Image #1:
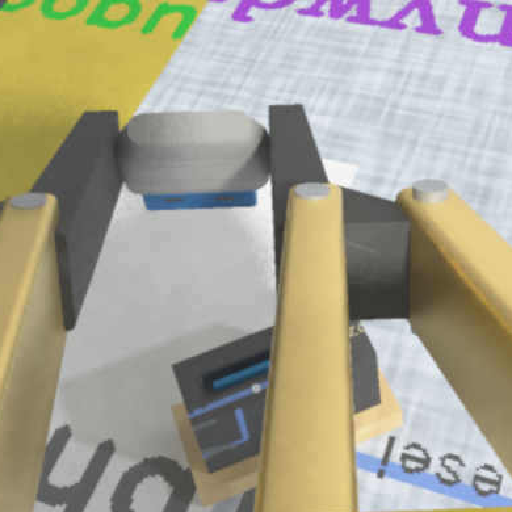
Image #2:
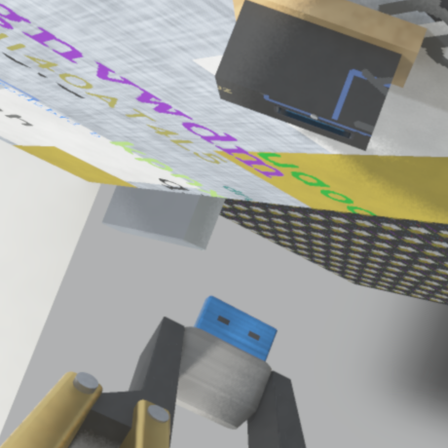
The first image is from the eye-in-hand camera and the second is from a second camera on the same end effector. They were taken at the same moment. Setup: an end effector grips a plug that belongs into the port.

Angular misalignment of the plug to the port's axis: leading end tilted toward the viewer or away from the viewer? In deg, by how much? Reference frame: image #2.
18° away
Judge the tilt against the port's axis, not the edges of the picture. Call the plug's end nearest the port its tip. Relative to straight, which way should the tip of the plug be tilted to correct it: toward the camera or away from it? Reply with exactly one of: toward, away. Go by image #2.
toward
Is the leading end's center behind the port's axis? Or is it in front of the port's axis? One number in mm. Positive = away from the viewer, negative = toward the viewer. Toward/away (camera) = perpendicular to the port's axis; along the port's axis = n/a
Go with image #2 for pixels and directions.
4
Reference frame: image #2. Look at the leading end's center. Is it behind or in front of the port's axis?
behind
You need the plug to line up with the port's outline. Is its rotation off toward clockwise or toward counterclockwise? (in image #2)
It's off toward clockwise.
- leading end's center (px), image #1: (201, 197)
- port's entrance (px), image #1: (248, 369)
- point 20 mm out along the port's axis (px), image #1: (235, 318)
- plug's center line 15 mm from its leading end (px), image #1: (195, 163)
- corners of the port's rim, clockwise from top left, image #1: (199, 377), (288, 342), (296, 360), (206, 396)
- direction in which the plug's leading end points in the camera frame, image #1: [0.00, 0.48, 0.88]
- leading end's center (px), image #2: (242, 314)
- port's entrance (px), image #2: (313, 122)
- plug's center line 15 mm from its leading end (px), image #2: (221, 364)
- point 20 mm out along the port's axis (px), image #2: (287, 191)
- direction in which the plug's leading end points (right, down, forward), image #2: [0.34, -0.86, 0.39]
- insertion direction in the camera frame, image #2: [0.35, -0.93, 0.08]
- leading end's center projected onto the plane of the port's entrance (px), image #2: (313, 127)
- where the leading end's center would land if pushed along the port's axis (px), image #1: (242, 354)
